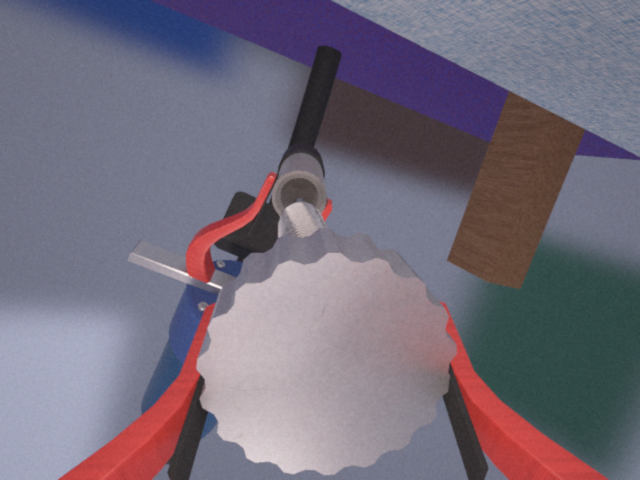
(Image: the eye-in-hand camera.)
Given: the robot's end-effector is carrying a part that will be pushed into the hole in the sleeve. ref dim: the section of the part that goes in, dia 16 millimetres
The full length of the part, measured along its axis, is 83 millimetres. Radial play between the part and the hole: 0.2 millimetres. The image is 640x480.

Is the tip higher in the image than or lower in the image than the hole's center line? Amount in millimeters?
Lower, 2 mm
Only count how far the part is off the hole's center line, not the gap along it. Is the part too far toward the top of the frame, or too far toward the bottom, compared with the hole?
Too far toward the bottom
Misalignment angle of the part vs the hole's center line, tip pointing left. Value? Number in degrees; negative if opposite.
4
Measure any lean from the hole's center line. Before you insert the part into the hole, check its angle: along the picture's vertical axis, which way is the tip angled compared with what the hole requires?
Down
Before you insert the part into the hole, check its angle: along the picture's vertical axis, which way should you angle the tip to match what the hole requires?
Up
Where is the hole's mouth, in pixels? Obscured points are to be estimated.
x=299, y=197
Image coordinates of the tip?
x=301, y=222
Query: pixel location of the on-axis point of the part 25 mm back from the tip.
x=305, y=245
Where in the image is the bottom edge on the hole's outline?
x=299, y=216
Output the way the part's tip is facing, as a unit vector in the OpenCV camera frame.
[-0.12, -0.30, 0.95]
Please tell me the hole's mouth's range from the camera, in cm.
16.1 cm
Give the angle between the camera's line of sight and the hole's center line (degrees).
14°
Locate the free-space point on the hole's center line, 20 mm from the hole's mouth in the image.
x=298, y=211
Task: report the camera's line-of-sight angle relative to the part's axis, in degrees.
16°
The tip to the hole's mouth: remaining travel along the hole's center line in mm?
Can't tell exactly when looking along the axis: about 20 to 37 mm. A look from the side would help.
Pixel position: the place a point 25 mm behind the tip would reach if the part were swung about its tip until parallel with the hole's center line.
x=299, y=249
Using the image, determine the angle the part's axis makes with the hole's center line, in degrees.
5°
